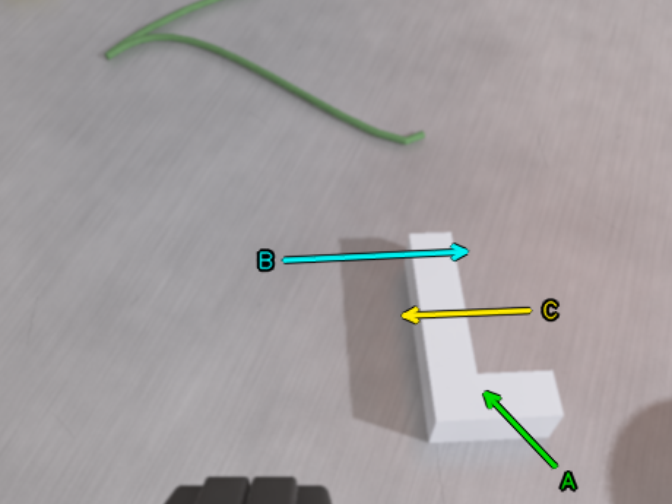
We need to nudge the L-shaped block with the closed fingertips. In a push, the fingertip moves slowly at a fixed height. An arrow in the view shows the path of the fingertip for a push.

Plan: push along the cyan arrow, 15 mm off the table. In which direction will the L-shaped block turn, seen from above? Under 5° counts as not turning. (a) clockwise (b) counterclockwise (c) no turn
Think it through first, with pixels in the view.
The push goes from (284, 260) to (465, 251).
In the view, it goes mostly right.
The center of mass is at (458, 350). Projected to the push's height, it's at (460, 343).
The push's line passes above the center of mass.
Pushing right, above the center of mass, turns it clockwise.
Answer: a
